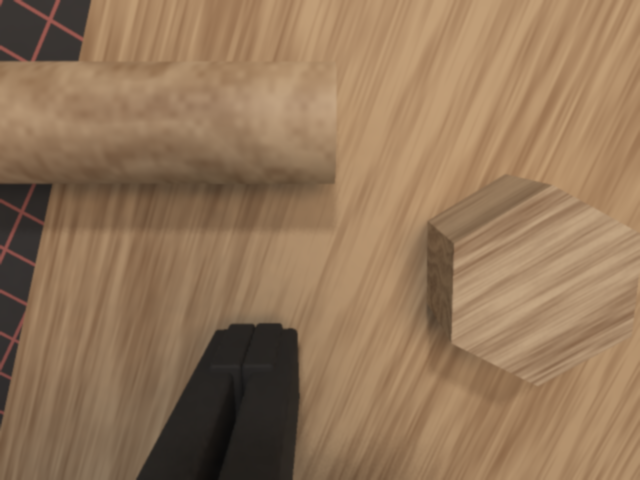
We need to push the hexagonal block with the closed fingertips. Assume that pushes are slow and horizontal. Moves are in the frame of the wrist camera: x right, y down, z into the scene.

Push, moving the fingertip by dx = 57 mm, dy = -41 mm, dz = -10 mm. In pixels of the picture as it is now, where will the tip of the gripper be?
[478, 212]

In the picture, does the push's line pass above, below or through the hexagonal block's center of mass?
Above it

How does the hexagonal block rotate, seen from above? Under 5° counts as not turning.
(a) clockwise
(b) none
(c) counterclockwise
a
